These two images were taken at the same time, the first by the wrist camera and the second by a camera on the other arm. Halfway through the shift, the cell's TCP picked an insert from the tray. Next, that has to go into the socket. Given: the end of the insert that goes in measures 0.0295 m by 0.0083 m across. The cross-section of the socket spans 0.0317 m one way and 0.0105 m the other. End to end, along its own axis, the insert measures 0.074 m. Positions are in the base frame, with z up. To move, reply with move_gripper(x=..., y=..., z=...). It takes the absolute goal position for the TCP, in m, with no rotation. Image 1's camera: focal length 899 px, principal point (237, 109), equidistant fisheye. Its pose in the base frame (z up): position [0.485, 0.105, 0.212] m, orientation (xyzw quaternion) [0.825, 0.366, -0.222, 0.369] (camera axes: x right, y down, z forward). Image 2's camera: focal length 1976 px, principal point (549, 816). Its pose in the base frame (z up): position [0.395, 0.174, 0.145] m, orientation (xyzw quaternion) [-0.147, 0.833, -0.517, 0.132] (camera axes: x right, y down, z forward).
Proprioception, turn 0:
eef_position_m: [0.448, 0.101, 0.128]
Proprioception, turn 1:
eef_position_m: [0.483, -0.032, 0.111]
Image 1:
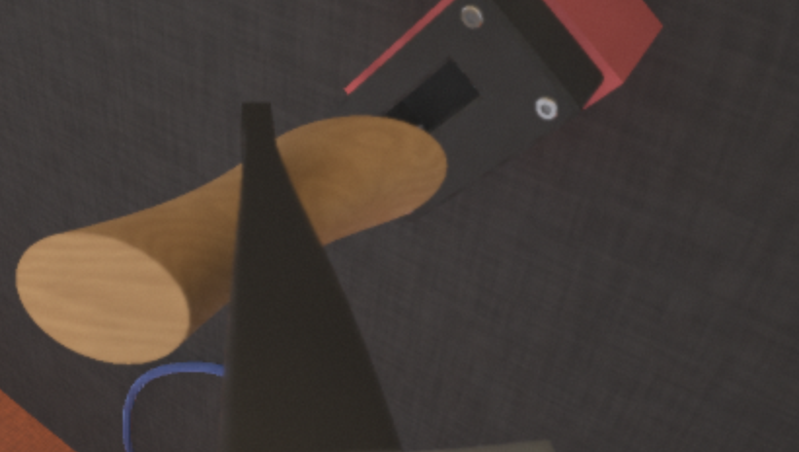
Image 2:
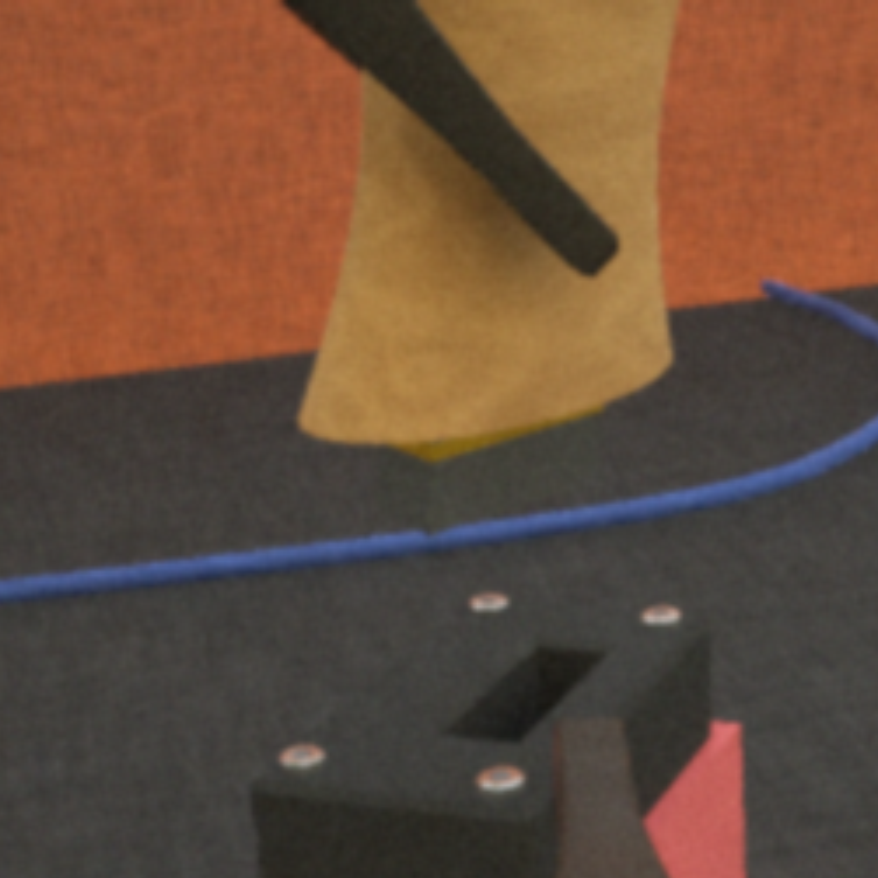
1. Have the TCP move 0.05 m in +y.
move_gripper(x=0.483, y=0.018, z=0.111)

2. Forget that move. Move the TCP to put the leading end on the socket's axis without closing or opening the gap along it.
move_gripper(x=0.483, y=-0.038, z=0.111)
